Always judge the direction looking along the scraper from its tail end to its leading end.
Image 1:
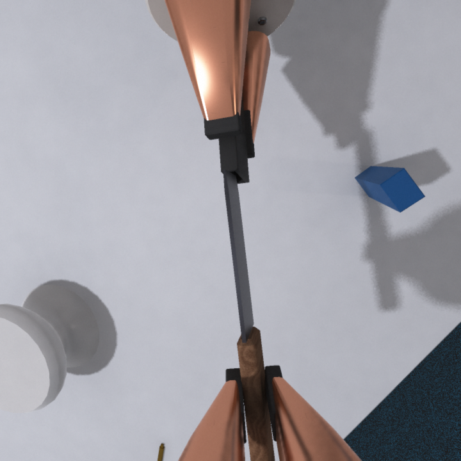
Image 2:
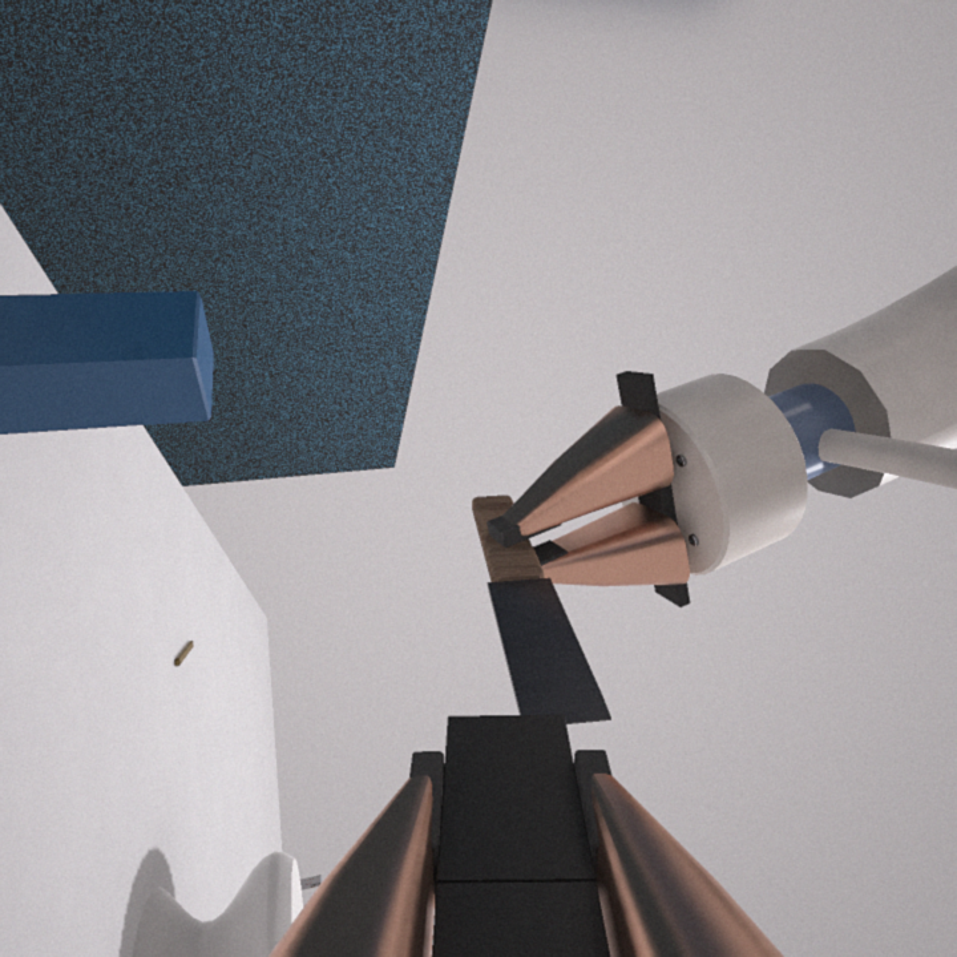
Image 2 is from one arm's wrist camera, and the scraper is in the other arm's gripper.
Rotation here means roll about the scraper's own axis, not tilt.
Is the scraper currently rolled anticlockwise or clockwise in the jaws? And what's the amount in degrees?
anticlockwise, 12°
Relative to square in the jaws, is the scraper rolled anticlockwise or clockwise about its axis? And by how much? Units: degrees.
anticlockwise, 12°
